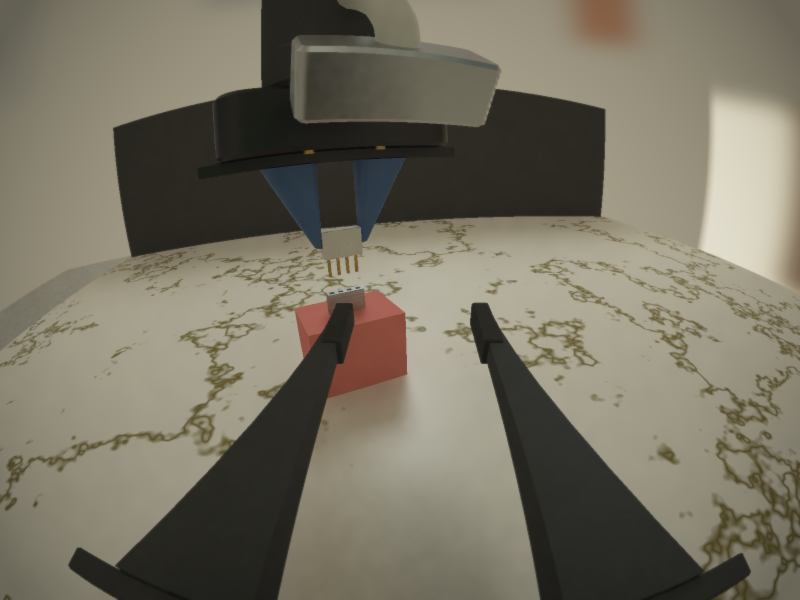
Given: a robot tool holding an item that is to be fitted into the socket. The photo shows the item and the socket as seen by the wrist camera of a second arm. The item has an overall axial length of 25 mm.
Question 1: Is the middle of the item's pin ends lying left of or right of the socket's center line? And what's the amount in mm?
Right, 0.2 mm

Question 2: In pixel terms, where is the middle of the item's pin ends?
(343, 273)

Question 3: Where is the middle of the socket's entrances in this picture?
(345, 290)

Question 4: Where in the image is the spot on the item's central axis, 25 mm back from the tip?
(339, 229)

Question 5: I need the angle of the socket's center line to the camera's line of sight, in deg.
69°

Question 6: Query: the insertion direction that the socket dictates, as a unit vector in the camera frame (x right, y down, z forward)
[0.04, 0.92, 0.40]

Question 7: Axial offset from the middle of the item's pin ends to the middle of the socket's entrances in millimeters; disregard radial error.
9.7 mm

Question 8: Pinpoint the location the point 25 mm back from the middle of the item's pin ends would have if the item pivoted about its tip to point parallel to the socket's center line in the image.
(339, 229)
